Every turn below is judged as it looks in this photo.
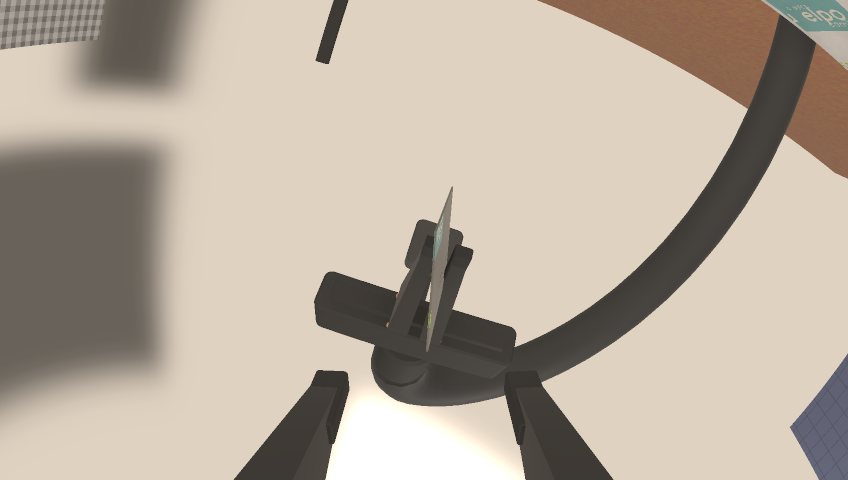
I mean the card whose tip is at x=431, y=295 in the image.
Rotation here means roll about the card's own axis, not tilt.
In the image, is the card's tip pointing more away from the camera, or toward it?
Toward

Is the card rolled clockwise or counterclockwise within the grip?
Counterclockwise

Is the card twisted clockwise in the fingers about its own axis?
No
